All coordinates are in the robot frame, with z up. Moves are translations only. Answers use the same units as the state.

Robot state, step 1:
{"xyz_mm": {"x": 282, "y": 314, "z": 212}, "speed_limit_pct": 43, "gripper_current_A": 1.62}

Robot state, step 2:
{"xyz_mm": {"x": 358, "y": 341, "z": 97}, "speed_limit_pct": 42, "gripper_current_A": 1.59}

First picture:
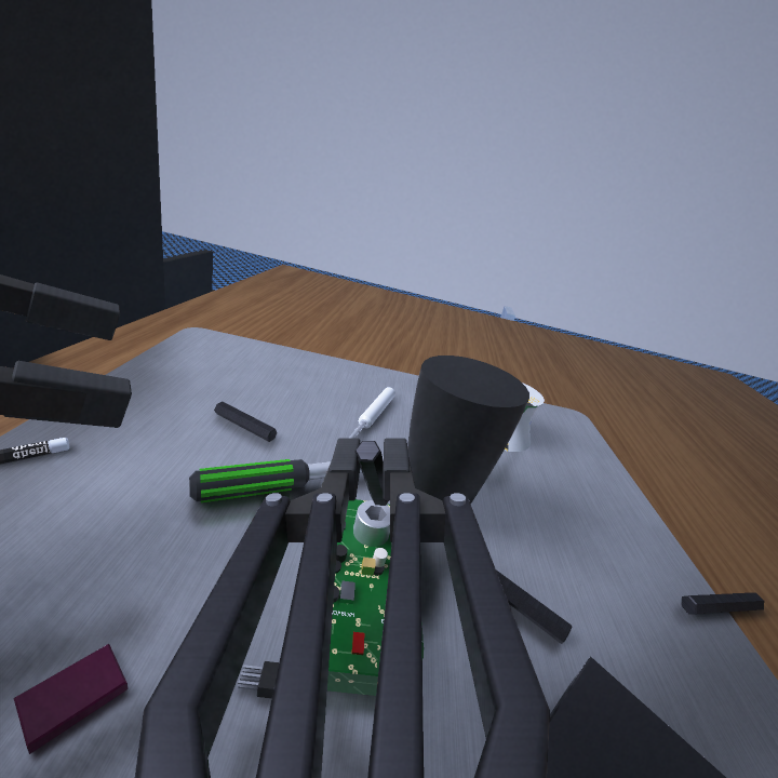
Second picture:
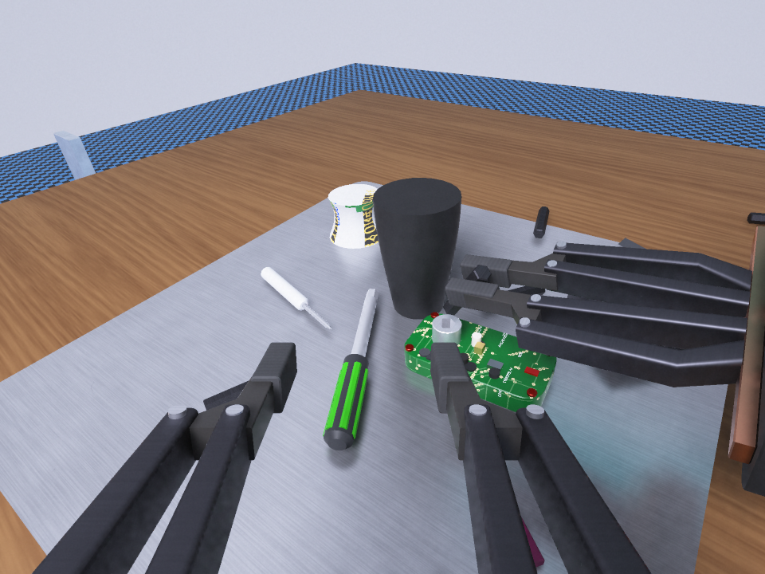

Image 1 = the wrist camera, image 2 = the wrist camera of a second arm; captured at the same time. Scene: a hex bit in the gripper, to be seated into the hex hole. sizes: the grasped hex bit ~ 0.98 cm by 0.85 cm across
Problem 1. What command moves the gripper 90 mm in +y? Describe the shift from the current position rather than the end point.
{"x": 0, "y": 90, "z": 0}
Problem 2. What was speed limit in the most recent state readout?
42%
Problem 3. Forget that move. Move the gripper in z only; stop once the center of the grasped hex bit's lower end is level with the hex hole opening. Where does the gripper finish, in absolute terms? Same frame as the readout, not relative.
{"x": 358, "y": 341, "z": 85}
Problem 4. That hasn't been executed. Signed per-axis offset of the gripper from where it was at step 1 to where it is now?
{"x": 76, "y": 27, "z": -115}
